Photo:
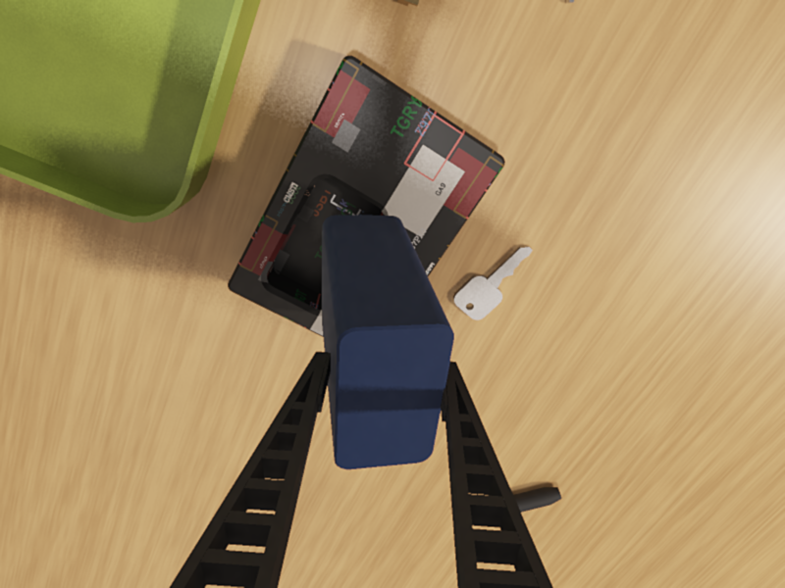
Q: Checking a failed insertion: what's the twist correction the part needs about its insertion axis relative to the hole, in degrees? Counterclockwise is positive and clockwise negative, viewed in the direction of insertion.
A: -28°
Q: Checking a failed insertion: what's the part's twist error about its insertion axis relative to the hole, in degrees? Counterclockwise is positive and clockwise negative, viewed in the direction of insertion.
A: 28°
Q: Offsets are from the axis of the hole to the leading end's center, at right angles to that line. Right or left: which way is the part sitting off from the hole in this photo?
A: right
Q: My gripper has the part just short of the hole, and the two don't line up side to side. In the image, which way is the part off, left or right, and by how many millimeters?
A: Right, 16.3 mm
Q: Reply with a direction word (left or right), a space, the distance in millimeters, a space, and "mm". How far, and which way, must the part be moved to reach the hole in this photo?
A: left 16.3 mm
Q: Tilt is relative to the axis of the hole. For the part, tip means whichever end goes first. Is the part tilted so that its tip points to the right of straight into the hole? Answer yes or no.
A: no
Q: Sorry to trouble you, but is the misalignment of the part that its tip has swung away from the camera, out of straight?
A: No
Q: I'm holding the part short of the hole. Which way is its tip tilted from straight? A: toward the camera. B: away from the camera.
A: A
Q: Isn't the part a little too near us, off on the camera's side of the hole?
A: No
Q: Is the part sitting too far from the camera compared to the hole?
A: Yes
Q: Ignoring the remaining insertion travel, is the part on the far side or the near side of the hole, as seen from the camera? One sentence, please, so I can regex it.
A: It is on the far side.
